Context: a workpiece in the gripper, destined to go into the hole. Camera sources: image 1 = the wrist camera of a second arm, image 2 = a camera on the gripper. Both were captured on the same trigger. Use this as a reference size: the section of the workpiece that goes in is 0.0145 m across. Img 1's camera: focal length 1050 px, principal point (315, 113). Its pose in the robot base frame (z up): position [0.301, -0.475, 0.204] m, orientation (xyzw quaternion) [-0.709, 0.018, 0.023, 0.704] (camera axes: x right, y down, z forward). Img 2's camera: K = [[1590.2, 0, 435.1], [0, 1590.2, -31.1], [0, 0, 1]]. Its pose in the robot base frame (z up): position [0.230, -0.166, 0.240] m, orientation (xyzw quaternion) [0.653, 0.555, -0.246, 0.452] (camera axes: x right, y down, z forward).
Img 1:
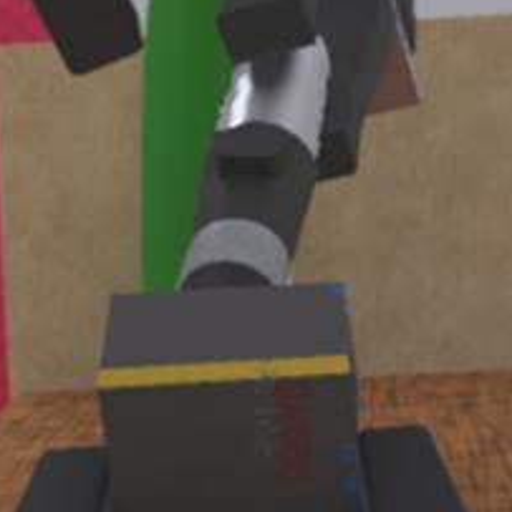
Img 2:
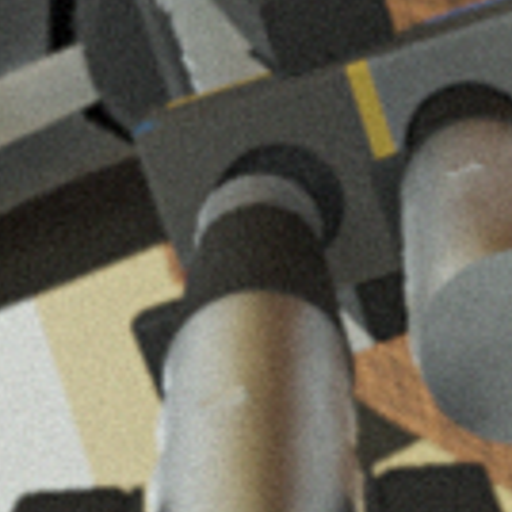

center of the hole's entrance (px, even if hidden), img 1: (240, 376)
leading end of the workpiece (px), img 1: (228, 302)
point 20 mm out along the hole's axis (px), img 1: (239, 276)
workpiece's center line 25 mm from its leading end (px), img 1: (252, 202)
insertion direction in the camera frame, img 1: [0.07, 0.48, -0.87]
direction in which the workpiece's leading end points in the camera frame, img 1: [-0.07, 0.46, -0.89]
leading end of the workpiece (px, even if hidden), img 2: (259, 230)
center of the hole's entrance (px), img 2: (278, 207)
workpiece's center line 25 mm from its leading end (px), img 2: (258, 331)
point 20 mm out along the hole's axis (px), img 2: (268, 256)
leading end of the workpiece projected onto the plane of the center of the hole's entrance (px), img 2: (266, 200)
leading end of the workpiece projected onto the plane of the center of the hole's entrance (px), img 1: (229, 370)
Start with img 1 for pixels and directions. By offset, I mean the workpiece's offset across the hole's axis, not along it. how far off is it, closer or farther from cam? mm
closer, 1 mm
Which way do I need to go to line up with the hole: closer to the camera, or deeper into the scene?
Deeper into the scene.
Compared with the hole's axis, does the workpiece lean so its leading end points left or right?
left
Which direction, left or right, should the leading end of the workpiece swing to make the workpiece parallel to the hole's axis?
right
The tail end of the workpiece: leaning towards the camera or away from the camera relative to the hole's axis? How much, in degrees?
1.0 degrees away
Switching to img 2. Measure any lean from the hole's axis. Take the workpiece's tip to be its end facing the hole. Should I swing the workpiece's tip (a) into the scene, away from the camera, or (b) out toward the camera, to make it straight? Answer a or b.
a
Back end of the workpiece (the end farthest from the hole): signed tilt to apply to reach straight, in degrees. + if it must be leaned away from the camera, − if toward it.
-6.5°
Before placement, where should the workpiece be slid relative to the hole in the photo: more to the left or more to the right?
It should be slid more to the right.
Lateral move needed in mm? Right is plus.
2 mm
